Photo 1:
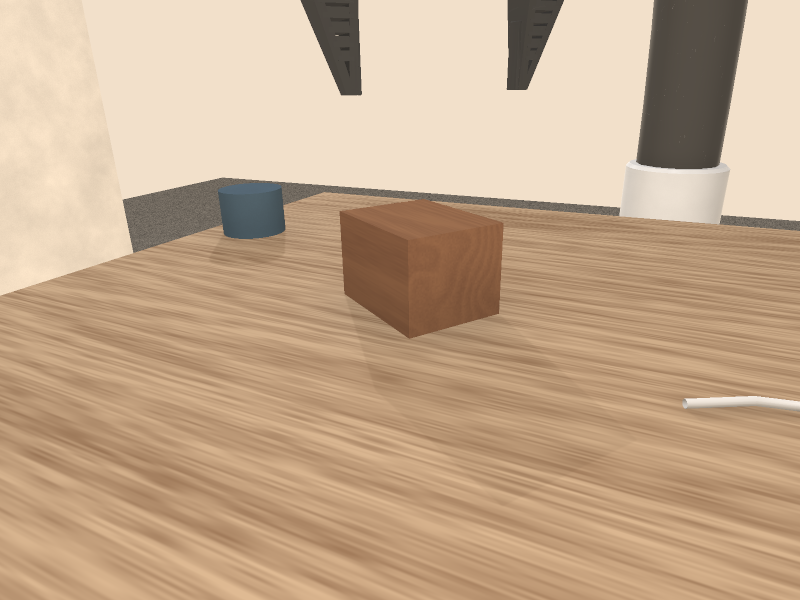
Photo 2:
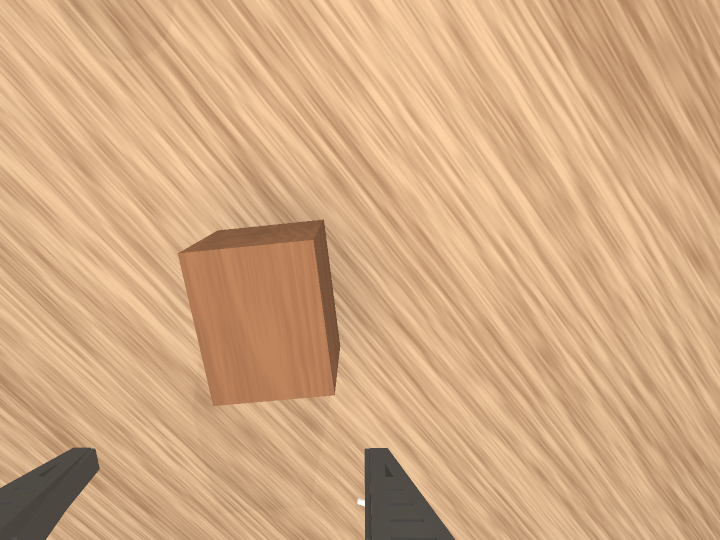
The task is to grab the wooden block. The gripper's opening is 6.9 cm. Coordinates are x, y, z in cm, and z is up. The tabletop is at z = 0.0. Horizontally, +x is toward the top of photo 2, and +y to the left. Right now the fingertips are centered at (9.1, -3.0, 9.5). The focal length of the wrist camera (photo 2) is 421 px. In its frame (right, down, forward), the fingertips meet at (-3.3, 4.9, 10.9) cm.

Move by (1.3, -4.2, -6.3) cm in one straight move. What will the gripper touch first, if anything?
The wooden block
